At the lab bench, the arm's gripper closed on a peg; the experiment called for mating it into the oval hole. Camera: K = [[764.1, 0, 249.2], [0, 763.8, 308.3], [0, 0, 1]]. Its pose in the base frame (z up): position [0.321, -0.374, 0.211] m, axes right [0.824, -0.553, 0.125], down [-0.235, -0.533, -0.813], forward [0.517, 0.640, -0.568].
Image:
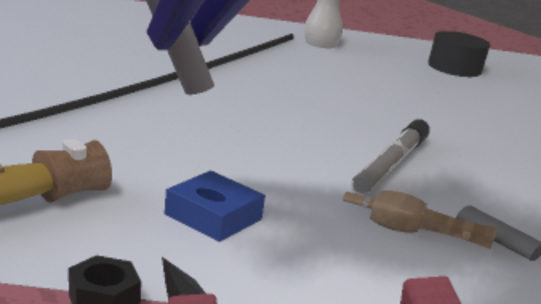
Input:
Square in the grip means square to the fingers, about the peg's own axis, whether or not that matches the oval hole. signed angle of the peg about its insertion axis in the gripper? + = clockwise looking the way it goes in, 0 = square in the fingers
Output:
-23.1°
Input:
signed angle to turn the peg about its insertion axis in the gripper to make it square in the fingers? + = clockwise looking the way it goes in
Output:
+23.1°
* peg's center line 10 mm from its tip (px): [188, 62]
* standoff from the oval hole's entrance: 36.0 mm
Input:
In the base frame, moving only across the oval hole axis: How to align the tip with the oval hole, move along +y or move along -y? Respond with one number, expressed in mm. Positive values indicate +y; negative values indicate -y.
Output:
-8.9
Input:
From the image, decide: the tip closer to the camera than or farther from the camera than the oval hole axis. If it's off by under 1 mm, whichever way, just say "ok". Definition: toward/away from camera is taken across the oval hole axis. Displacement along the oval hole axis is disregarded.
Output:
farther
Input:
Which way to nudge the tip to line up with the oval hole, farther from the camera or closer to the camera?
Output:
closer
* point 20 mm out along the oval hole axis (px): [216, 142]
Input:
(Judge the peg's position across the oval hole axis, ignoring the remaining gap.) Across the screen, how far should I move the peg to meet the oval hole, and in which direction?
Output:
7.6 mm to the right
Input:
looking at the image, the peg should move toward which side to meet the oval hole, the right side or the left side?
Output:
the right side
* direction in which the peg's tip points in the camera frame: [0.33, 0.73, 0.60]
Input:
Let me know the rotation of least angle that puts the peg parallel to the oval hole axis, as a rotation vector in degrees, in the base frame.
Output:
[11, 24, 0]
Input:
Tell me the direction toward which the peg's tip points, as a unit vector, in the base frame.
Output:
[0.41, -0.19, -0.89]
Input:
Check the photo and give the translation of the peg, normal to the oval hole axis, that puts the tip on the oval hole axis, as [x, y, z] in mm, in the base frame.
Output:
[3.2, -8.9, 0.0]
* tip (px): [199, 89]
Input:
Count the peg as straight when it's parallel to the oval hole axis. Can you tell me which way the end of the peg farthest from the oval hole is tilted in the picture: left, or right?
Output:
Left
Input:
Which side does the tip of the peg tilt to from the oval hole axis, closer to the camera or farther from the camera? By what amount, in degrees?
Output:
4.5° farther
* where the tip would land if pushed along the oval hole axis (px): [191, 185]
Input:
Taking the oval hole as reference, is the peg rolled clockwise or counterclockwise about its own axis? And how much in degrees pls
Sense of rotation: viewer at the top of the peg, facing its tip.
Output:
18.4° counterclockwise
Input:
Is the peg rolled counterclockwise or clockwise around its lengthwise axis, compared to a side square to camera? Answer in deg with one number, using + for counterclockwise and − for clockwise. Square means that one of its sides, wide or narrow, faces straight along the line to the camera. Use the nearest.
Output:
-30.0
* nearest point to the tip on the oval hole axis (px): [221, 97]
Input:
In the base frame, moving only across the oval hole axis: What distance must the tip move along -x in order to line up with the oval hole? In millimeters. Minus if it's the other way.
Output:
-3.2
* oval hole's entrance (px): [211, 194]
